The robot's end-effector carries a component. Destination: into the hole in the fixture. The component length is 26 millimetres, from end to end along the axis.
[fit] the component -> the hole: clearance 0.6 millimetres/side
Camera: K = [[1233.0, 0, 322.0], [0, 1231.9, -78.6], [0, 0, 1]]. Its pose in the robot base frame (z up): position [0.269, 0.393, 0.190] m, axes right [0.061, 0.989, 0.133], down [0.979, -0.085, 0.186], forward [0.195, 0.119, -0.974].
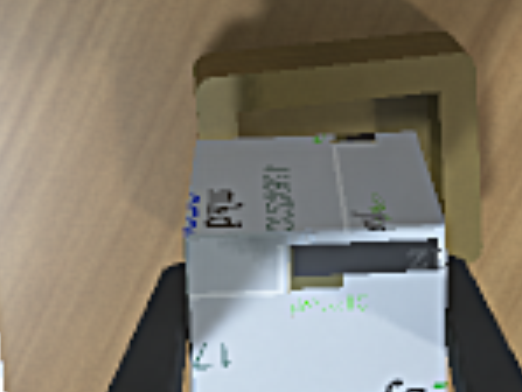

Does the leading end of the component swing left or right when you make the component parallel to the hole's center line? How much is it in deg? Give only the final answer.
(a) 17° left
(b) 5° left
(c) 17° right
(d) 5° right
b
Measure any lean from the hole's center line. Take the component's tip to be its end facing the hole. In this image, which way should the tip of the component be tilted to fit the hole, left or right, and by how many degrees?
Left, 5 degrees
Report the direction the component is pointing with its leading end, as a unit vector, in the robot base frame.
[-0.02, 0.08, -1.00]
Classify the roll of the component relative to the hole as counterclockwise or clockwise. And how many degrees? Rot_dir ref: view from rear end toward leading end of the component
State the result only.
2° clockwise
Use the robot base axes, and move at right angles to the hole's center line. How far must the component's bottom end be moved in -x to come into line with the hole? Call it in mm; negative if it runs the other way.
-2.6
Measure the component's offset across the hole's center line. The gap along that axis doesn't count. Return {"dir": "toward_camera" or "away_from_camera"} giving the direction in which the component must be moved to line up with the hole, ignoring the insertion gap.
{"dir": "away_from_camera"}
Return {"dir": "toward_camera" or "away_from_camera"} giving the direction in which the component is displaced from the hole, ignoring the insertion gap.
{"dir": "toward_camera"}
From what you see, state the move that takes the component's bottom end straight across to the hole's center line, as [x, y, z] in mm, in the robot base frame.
[2.6, 6.6, 0.0]
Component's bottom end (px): (308,209)
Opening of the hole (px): (343,173)
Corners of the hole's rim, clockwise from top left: (236,112), (439,91), (445,232), (247,255)
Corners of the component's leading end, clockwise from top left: (196,139), (414,130), (416,277), (203,287)
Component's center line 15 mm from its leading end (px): (313,268)
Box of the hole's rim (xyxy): [236, 91, 445, 255]
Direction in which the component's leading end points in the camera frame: [-0.05, -0.21, 0.98]
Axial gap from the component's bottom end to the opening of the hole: 15.9 mm
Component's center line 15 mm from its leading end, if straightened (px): (324,265)
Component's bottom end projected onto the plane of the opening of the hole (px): (293,160)
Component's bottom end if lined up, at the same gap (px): (362,223)
